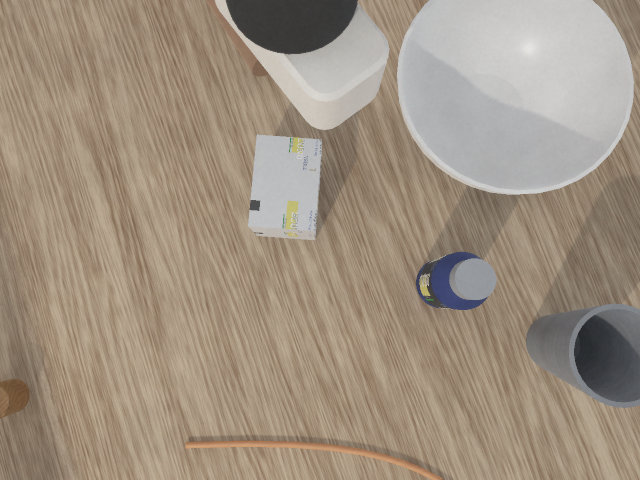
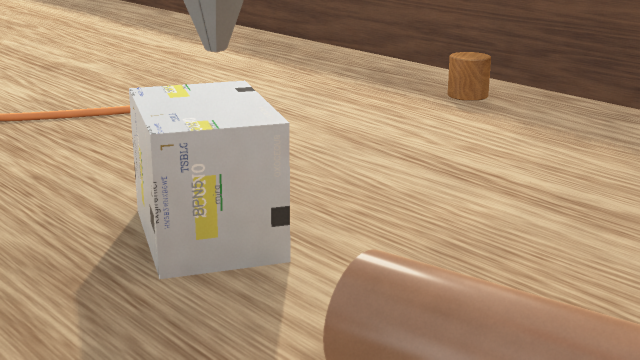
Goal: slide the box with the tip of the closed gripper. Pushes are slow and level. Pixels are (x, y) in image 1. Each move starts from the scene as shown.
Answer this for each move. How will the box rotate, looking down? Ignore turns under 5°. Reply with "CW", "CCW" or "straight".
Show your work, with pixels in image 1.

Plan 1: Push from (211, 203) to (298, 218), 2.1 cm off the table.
Center of mass: (287, 190)
Looking along the push, its line passes 2.0 cm right of the center of mass.
Pushing on the right turns it counterclockwise.
Answer: CCW

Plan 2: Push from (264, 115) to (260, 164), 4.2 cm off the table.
Center of mass: (287, 190)
Looking along the push, its line passes 2.3 cm right of the center of mass.
Pushing on the right turns it counterclockwise.
Answer: CCW

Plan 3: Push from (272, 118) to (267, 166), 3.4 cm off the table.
Center of mass: (287, 190)
Looking along the push, its line passes 1.8 cm right of the center of mass.
Pushing on the right turns it counterclockwise.
Answer: CCW

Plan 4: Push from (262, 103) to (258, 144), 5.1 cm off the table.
Center of mass: (287, 190)
Looking along the push, its line passes 2.4 cm right of the center of mass.
Pushing on the right turns it counterclockwise.
Answer: CCW
